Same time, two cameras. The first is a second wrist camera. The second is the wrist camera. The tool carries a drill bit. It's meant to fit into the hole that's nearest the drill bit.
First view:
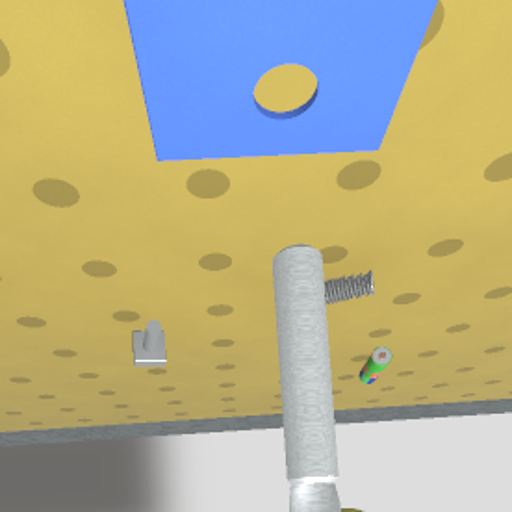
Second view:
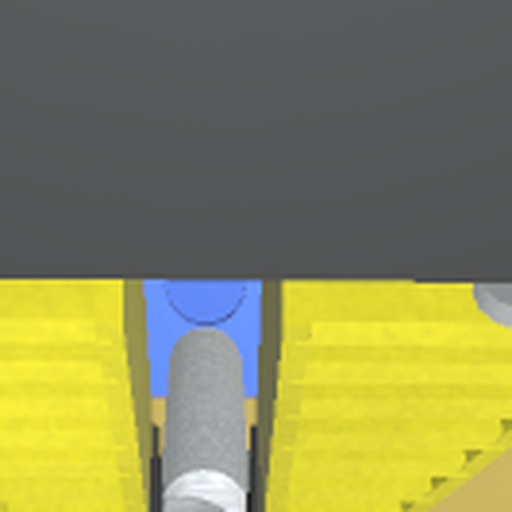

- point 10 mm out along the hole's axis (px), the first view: (289, 139)
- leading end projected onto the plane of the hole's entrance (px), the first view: (284, 98)
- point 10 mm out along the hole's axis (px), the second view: (205, 299)
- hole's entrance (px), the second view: (205, 279)
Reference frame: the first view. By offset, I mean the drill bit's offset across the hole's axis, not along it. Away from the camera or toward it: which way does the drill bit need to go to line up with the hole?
toward
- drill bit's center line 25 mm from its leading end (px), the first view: (305, 374)
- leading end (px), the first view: (296, 255)
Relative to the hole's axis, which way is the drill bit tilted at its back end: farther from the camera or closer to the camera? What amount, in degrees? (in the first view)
0°
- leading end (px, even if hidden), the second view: (205, 365)
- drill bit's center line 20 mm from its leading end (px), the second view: (205, 422)
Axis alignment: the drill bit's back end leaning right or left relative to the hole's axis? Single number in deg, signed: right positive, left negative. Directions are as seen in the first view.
0
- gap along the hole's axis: 33.7 mm
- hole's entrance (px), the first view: (285, 93)
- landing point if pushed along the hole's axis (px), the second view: (205, 288)
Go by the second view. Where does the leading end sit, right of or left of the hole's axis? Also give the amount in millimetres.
0.1 mm left
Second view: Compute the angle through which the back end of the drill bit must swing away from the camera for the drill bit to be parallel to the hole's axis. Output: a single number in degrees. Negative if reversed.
0
